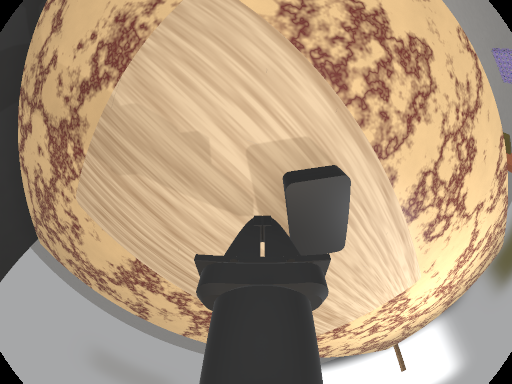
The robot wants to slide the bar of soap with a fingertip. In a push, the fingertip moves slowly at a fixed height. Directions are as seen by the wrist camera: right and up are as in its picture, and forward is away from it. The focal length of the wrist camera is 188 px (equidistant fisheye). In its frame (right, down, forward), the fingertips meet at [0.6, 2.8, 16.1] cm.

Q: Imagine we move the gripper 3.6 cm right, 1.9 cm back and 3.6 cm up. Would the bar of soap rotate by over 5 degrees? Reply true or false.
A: true

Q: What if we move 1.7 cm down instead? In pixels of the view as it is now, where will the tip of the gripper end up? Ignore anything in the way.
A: [262, 243]
